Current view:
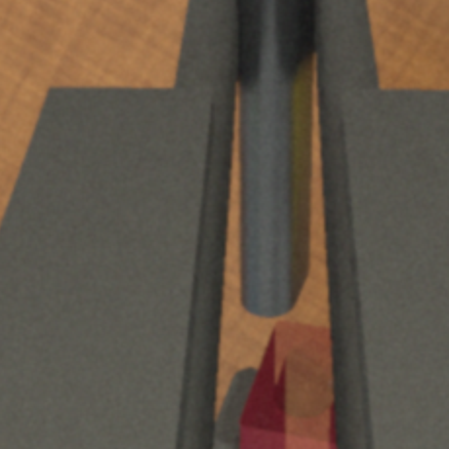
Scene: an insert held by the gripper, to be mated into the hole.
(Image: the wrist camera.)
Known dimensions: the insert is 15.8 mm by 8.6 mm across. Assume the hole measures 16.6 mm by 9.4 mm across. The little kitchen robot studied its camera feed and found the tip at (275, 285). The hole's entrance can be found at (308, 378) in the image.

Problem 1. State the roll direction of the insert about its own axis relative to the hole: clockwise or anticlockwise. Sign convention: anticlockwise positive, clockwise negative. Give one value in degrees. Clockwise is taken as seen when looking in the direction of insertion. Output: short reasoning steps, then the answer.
Across its tip, its midline runs from (251, 280) to (299, 290)
Matched to the hole, that would run from (251, 281) to (299, 289)
So it's rolled about 2° clockwise
=> -2
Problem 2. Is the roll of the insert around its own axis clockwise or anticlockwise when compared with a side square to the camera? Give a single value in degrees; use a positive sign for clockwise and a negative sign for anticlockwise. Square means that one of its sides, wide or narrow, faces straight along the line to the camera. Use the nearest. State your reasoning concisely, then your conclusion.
Across its tip, its midline runs from (251, 280) to (299, 290)
Square to the camera, that would run from (250, 285) to (300, 285)
So it's rolled about 16° clockwise
=> +16
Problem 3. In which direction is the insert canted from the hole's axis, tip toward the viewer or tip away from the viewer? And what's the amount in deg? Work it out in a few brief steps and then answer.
If it were straight, the insert would be seen about 50° from end-on
It's seen about 51° from end-on
Its tail end leans 51 - 50 = 1° away from the viewer, so its tip points toward the viewer
=> toward, 1°
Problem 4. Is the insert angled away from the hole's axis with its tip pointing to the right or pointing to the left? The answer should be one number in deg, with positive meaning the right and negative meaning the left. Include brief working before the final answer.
Tip at (275, 285)
30 mm back along its center line: (276, 115)
If it were straight, that would be at (273, 116)
The difference has a component of 2.8 px to the right
At about 7.05 px/mm, that's 2.8 / 7.05 = 0.4 mm
Its tail end leans asin(0.4 / 30) = 1° that way, so its tip points to the left
=> -1
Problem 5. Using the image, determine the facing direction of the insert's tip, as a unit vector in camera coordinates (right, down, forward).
[0.00, 0.92, 0.40]
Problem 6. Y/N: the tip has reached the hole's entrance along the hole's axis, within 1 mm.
no
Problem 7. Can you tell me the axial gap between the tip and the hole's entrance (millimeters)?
17.9 mm
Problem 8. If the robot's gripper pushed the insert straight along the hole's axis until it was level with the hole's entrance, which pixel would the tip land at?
(276, 375)
